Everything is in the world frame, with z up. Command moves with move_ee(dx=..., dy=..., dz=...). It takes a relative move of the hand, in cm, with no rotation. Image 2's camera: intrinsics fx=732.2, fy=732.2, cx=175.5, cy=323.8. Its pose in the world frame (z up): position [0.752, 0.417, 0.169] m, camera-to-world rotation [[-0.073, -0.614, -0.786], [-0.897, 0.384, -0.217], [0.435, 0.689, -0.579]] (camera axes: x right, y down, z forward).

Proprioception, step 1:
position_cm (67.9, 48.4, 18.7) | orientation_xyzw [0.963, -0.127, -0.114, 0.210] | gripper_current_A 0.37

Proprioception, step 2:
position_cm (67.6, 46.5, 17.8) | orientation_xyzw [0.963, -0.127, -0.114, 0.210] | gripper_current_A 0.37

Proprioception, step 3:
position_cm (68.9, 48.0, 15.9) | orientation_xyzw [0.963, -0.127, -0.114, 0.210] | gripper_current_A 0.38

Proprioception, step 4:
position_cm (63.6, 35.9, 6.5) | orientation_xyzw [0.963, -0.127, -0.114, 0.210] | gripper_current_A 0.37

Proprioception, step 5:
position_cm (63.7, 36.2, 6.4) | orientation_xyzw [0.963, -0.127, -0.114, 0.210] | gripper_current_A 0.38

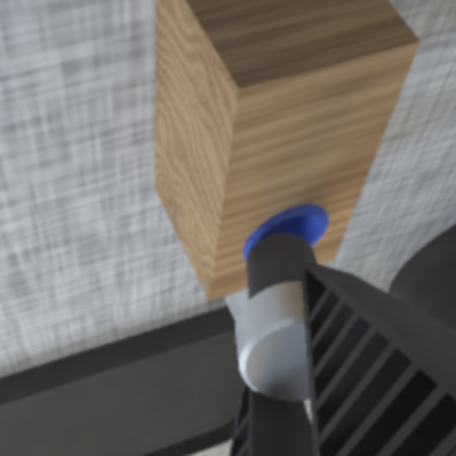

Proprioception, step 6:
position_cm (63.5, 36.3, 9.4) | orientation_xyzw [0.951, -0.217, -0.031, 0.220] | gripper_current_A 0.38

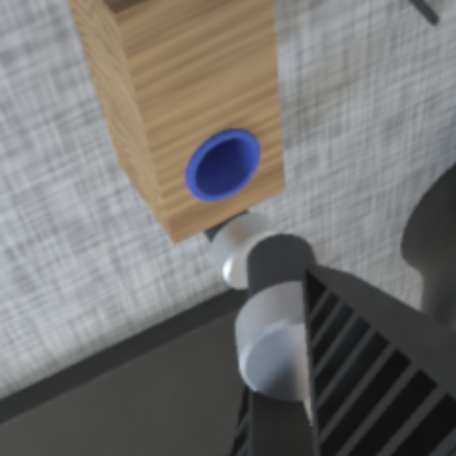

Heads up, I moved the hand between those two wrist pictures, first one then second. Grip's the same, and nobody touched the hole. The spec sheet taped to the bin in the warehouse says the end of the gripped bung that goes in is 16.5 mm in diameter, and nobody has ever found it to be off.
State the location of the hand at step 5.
(63.7, 36.2, 6.4)
